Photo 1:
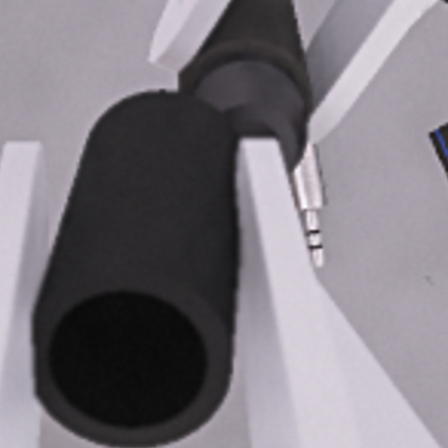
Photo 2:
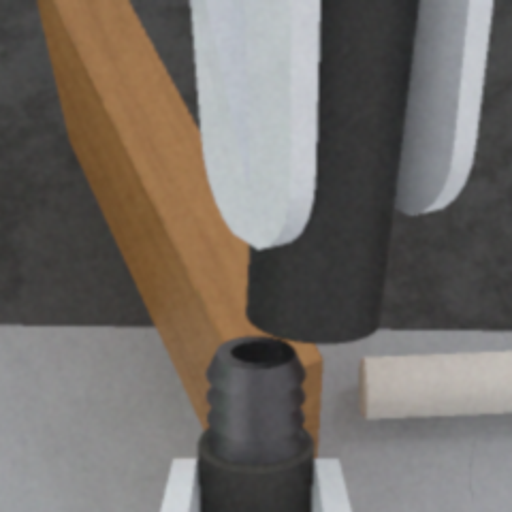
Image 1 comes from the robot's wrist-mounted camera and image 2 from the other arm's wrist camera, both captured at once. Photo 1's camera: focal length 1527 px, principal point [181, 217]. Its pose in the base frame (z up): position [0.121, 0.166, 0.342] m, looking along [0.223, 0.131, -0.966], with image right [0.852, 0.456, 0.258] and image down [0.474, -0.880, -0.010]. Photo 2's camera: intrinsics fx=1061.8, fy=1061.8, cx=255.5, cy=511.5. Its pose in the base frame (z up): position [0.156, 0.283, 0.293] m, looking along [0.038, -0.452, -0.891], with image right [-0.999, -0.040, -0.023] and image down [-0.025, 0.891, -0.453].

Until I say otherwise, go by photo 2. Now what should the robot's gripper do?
Tilt the held object's rear end 3° to the left and 2° nearer to the camera, pivoting on its leading end. Move the held object 7.7 mm to the left and 6.1 mm nearer to the camera. Then guide it straight on.
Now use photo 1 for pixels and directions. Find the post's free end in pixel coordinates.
[249, 147]
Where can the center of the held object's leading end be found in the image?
[164, 165]
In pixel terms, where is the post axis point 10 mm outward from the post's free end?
[253, 183]
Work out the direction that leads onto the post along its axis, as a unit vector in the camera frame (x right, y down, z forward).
[0.00, -0.43, 0.90]
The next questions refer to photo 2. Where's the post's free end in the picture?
[256, 352]
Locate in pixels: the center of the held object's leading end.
[312, 319]
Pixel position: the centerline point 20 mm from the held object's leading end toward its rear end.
[325, 170]
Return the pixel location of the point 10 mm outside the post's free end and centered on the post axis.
[256, 280]
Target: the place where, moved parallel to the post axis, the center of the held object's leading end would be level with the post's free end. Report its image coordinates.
[312, 334]
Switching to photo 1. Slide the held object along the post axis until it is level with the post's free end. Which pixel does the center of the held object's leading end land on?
[165, 157]
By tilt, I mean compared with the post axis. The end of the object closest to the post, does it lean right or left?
It leans right.
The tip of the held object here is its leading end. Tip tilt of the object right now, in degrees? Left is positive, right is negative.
-4°
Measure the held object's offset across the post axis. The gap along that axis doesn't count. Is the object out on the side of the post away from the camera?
Yes
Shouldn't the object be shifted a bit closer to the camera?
Yes
